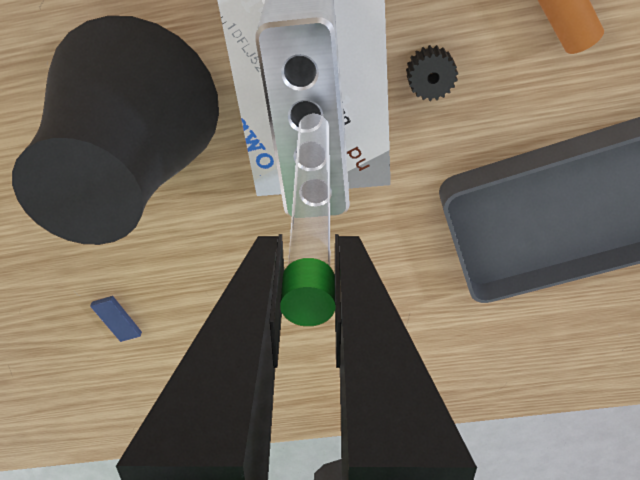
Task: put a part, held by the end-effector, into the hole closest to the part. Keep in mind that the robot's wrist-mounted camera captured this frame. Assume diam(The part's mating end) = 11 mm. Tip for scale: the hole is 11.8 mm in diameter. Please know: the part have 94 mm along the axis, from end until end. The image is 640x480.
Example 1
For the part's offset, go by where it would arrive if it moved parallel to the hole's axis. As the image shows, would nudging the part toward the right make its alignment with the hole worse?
Yes
